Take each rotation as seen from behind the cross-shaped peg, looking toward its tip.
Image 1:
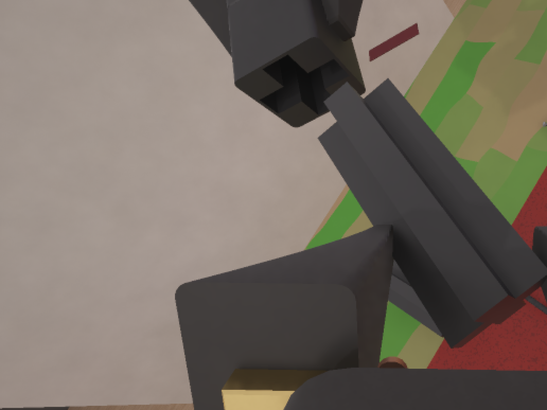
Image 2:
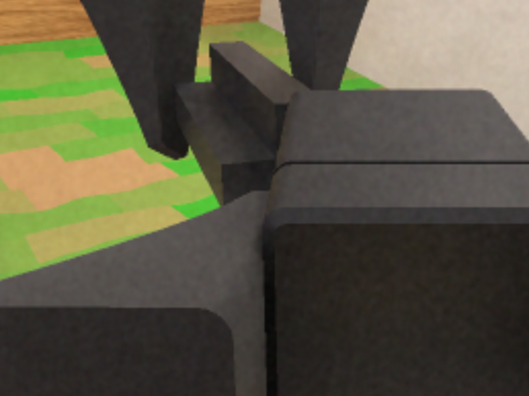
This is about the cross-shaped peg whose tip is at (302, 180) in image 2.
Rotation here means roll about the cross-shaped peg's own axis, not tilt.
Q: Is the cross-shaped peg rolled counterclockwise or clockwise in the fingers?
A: Counterclockwise

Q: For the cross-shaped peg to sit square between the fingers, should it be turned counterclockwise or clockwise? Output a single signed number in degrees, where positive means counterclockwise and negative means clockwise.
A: -24
